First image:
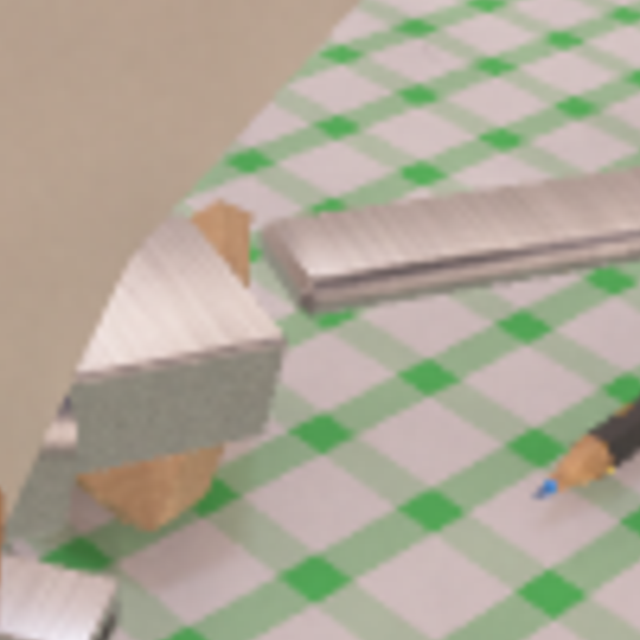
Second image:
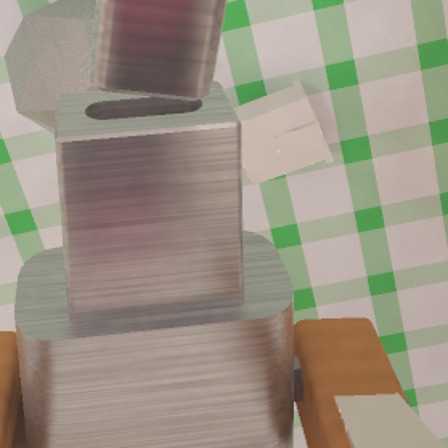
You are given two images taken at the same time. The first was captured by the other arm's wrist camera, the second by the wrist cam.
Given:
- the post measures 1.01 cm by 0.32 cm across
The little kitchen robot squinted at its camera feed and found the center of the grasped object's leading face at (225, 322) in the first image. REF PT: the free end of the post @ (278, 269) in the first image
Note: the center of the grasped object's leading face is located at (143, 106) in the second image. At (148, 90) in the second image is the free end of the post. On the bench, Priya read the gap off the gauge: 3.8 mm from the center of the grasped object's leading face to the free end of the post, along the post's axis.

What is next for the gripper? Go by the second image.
Swing the grasped object's rear end 10.0° to the left and 5.3° further from the camera, pivoting on its leading end. Twist it 5.0° anticlockwise, as seen from its rear end. Shift the grasped object 3.6 mm nearer to the camera. Then slide it straight on.

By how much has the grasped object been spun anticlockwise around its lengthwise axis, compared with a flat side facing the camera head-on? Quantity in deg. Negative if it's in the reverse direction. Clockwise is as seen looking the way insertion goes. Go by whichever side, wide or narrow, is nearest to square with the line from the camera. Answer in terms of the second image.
-4.8

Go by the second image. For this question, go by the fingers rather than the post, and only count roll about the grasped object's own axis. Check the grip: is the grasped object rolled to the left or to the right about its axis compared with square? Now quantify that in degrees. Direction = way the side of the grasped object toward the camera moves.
Right, 5.0°

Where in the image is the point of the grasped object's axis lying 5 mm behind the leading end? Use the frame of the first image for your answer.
(162, 333)

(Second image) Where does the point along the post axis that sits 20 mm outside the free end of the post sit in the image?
(120, 282)

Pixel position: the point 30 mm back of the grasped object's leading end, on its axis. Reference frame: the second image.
(157, 390)

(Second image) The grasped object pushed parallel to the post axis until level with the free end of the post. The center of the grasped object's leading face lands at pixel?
(149, 68)

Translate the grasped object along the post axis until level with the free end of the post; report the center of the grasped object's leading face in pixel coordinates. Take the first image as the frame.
(276, 313)

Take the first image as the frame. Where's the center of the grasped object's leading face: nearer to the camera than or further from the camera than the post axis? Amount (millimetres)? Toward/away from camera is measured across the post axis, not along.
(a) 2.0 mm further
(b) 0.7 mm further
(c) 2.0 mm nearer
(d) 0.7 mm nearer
a

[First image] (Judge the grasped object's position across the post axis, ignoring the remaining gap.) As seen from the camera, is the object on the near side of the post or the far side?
far
